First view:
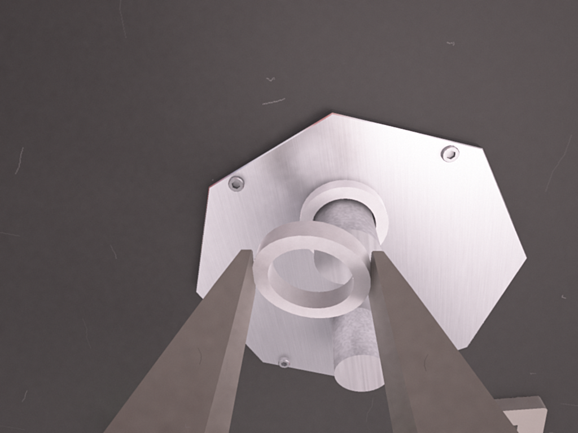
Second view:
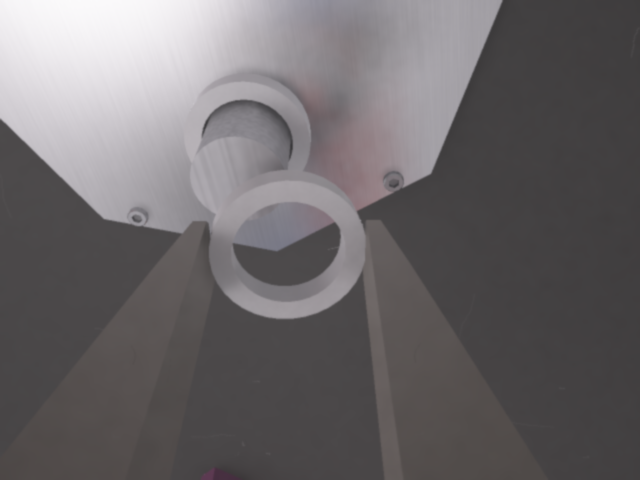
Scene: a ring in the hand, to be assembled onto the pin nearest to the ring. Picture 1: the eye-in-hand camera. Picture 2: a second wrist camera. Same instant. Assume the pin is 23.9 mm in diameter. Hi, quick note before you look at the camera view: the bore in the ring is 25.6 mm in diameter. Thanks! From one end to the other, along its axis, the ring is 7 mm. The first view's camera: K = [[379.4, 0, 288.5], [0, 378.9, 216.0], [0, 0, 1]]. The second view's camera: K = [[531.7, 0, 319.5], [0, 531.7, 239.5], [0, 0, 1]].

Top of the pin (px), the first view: (347, 258)
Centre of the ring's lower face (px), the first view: (312, 264)
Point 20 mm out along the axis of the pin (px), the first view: (353, 296)
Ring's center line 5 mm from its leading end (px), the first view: (310, 276)
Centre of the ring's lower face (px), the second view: (287, 240)
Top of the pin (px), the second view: (238, 181)
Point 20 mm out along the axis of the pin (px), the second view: (227, 227)
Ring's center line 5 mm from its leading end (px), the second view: (288, 250)
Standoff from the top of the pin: 14 mm
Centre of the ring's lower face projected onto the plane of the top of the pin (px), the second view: (289, 207)
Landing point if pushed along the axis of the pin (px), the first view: (312, 239)
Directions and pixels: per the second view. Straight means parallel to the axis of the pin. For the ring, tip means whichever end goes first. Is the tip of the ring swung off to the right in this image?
No.
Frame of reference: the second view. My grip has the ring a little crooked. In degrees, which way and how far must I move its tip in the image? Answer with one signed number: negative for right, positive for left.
-5°
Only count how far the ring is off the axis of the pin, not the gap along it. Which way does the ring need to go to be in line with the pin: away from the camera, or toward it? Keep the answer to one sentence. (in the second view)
It needs to go toward the camera.
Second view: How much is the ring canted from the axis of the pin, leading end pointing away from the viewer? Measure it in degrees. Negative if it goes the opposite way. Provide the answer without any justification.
+9
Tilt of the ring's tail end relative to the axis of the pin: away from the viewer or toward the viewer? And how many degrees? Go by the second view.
Toward, 9°
